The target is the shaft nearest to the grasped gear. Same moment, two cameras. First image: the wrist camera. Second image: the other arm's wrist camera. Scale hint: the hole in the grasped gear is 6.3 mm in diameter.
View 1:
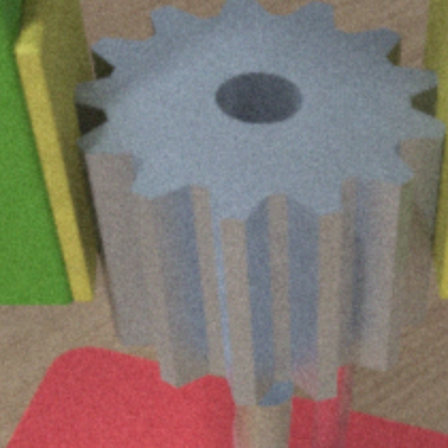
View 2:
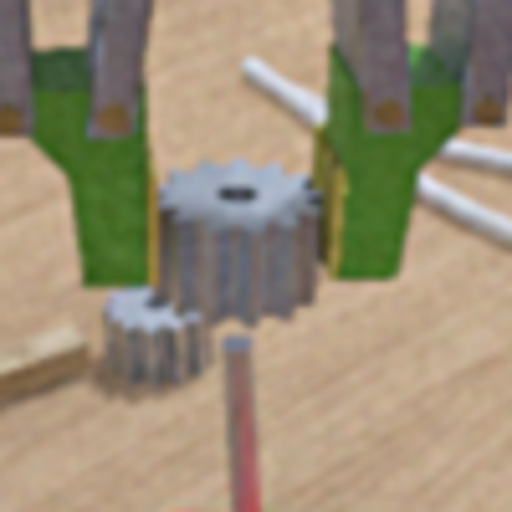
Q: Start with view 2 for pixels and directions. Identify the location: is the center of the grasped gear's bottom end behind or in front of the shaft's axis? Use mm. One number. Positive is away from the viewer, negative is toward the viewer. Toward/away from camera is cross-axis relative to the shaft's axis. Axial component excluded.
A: +0.1
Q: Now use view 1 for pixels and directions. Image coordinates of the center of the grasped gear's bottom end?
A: [267, 290]
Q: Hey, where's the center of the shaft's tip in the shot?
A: [264, 385]
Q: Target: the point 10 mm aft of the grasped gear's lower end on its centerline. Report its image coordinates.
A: [262, 181]
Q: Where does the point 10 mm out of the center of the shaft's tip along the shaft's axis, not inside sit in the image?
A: [268, 296]
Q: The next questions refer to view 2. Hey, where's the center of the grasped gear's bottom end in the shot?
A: [234, 286]
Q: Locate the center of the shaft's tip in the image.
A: [237, 343]
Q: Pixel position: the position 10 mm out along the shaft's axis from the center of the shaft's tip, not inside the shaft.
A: [234, 290]
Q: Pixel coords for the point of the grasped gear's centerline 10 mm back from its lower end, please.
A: [236, 230]
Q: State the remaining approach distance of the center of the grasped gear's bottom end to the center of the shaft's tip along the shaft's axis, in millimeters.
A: 10.7 mm
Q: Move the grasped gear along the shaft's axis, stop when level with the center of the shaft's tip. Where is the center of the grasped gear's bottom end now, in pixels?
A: [237, 342]
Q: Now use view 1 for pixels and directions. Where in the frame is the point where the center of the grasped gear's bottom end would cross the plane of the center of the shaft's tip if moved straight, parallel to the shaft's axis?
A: [263, 385]
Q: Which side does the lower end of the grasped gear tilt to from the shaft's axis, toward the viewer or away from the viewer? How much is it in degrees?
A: Away, 1°
